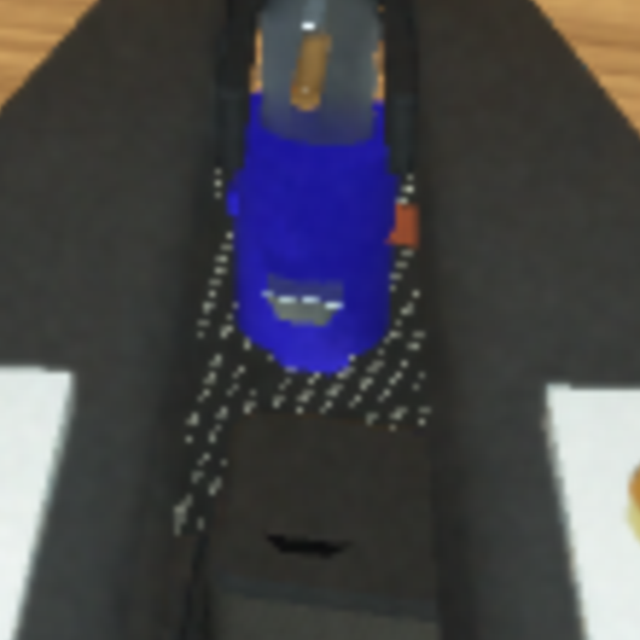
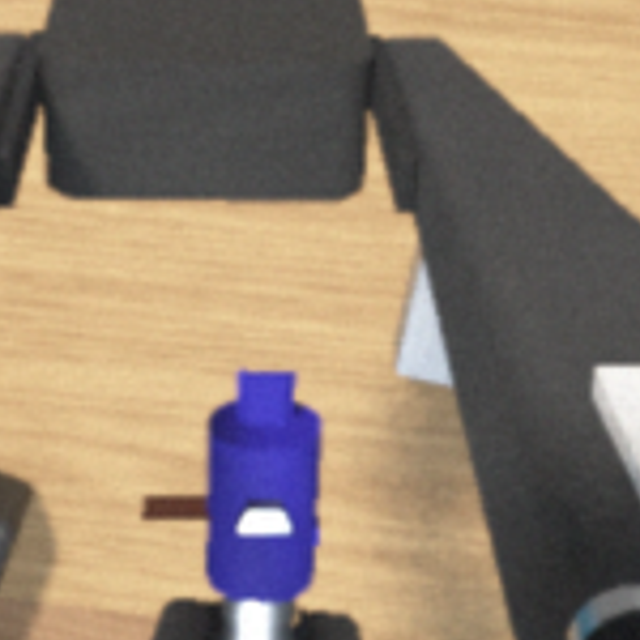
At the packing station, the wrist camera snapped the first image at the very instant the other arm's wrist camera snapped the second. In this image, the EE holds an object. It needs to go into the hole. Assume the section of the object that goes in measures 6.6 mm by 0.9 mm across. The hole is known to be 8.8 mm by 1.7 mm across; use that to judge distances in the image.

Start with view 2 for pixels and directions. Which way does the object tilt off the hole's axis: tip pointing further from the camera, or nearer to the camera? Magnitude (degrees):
0°
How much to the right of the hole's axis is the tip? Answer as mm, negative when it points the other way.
+0.1
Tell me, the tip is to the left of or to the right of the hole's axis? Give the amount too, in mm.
right, 0.1 mm
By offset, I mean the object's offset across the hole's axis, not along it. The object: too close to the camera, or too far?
Too far
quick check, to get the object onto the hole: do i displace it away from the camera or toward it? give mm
toward the camera, 1.5 mm
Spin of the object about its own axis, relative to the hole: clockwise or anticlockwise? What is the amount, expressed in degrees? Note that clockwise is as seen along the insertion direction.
0°
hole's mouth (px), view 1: [304, 547]
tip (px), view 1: [310, 367]
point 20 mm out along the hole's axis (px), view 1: [308, 419]
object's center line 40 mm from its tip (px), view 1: [320, 30]
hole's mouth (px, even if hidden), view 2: [272, 181]
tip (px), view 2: [266, 372]
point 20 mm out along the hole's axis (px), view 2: [267, 340]
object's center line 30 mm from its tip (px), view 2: [260, 573]
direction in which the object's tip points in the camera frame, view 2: [0.01, -0.90, -0.43]
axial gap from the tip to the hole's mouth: 25.5 mm
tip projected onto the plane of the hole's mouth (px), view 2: [273, 174]
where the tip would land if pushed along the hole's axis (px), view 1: [305, 533]
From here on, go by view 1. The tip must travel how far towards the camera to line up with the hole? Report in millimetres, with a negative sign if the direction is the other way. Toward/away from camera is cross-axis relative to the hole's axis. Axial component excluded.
+1.5
